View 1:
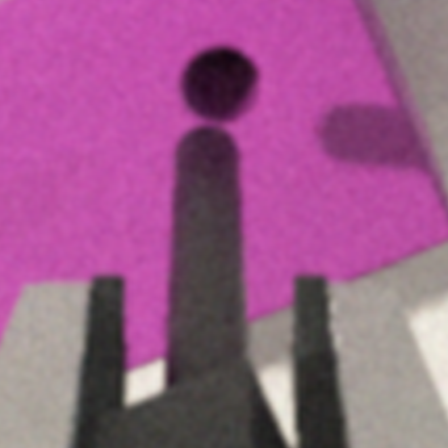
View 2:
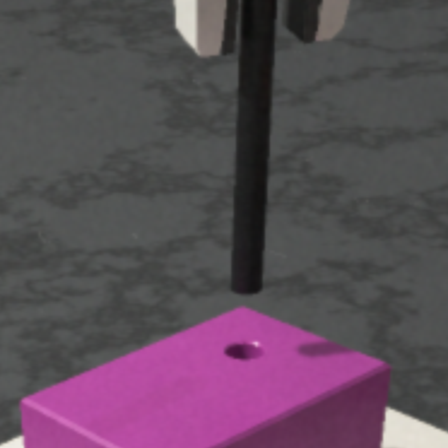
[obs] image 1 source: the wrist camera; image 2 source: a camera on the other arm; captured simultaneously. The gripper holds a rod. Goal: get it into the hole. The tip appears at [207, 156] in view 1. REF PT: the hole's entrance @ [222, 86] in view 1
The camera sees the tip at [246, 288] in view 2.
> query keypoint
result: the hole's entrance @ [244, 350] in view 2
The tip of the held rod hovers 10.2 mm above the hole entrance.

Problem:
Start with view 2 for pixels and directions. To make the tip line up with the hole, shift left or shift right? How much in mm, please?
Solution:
Right, 0.2 mm
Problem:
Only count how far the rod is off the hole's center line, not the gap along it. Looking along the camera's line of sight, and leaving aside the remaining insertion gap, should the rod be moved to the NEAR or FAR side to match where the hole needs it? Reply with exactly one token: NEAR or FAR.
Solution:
FAR
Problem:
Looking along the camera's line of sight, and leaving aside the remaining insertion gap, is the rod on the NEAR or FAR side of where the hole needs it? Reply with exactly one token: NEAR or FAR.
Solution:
NEAR
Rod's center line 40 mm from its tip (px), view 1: [206, 393]
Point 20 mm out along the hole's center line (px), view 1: [224, 171]
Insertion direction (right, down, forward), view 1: [0.00, -0.32, 0.95]
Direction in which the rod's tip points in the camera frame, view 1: [0.00, -0.32, 0.95]
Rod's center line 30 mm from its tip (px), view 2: [256, 56]
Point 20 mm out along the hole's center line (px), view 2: [251, 212]
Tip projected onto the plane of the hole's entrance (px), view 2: [243, 357]
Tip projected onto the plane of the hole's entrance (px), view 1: [207, 113]
